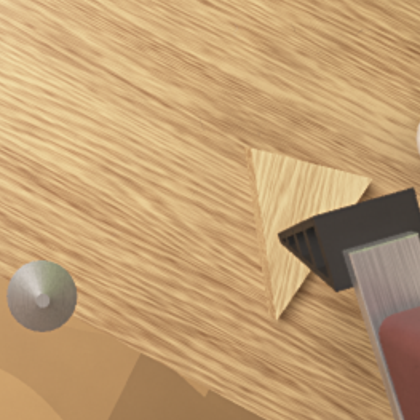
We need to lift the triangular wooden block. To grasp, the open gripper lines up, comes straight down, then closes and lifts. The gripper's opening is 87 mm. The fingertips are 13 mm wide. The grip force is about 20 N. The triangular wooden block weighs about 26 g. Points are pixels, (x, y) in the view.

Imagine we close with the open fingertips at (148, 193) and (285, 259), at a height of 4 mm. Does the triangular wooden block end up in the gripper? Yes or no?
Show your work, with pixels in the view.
Way in: a finger hits the triangular wooden block at (293, 275).
Answer: No
